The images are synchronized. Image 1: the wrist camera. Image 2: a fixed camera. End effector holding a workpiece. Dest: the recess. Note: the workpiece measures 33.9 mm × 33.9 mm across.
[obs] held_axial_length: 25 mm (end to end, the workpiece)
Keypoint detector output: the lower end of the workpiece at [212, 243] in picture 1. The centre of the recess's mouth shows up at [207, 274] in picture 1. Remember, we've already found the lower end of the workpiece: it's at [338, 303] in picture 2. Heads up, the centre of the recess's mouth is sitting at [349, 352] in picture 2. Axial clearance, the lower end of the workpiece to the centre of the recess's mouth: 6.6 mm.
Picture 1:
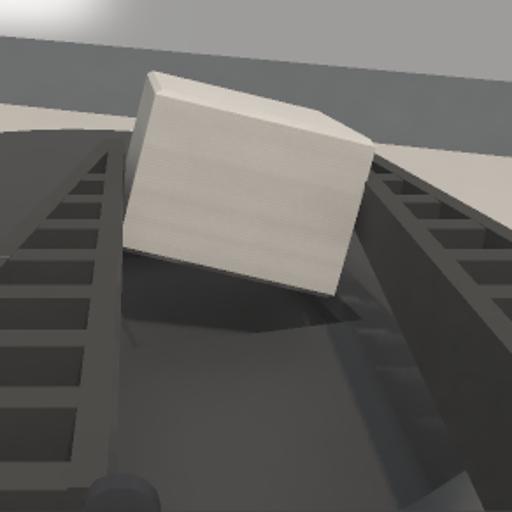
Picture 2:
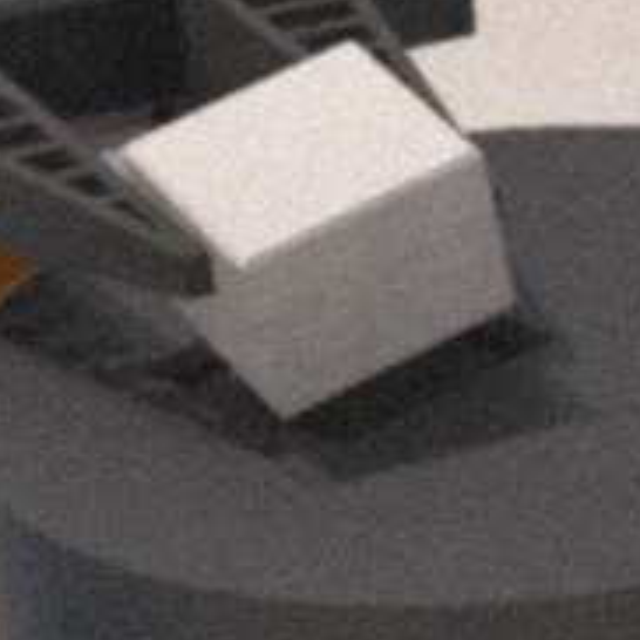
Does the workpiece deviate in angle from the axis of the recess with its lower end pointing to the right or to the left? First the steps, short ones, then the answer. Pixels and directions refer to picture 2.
Lower end at [338, 303]
20 mm back along its center line: [307, 180]
If it were straight, that would be at [323, 161]
The difference has a component of 17.8 px to the left
At about 7.98 px/mm, that's 17.8 / 7.98 = 2.2 mm
Its rear end leans asin(2.2 / 20) = 6° that way, so its lower end points to the right
Answer: Right

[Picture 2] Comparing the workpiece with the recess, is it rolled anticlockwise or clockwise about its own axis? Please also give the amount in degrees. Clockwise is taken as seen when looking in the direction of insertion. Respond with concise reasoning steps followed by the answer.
Across its lower end, its midline runs from [229, 357] to [446, 251]
Matched to the recess, that would run from [250, 372] to [424, 237]
So it's rolled about 17° clockwise
Answer: Clockwise, 17°

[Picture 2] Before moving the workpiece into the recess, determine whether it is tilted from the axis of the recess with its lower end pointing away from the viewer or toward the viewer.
Away
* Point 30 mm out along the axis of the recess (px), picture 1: [220, 111]
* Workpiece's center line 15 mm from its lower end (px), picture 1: [234, 159]
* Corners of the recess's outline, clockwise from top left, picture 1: [88, 240], [255, 226], [345, 314], [142, 339]
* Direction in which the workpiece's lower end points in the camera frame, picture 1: [-0.24, 0.97, 0.11]
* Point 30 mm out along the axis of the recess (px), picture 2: [326, 138]
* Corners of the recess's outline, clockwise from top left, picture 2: [159, 367], [354, 275], [538, 337], [344, 436]
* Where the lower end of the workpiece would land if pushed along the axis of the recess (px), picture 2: [344, 350]
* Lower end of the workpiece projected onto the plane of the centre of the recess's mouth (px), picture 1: [209, 277]
